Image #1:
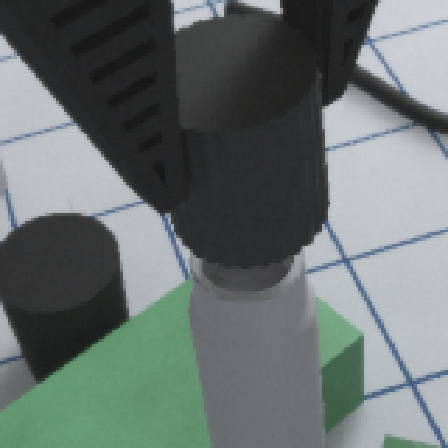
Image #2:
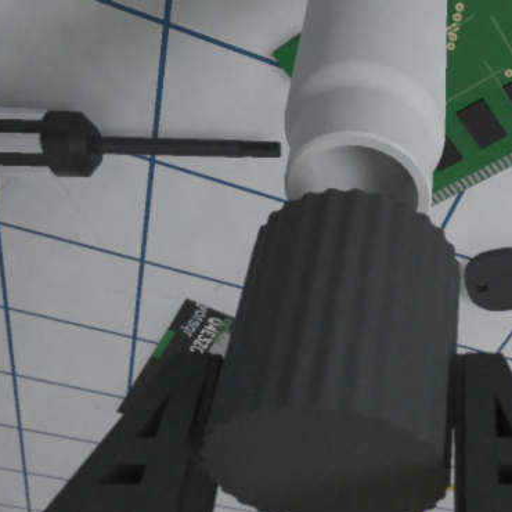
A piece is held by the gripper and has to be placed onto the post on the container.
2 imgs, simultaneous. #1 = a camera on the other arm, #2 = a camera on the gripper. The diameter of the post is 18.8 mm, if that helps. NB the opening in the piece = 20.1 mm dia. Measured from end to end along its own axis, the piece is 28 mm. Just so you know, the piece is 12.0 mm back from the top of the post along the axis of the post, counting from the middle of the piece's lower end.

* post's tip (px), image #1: (246, 255)
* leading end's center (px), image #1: (249, 206)
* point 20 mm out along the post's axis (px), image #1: (236, 168)
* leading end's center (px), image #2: (358, 270)
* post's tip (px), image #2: (358, 196)
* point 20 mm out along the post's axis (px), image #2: (345, 315)
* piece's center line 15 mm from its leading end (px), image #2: (343, 369)
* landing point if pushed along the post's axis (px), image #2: (365, 203)
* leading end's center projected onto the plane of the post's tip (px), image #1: (254, 257)
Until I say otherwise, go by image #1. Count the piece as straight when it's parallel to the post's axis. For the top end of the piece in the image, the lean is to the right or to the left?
left
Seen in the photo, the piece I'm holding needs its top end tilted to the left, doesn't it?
No
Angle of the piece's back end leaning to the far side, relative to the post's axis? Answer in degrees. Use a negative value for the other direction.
-1
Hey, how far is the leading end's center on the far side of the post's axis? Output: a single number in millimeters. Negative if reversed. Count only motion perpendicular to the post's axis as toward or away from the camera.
0
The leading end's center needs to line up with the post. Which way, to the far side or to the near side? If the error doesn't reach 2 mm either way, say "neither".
neither
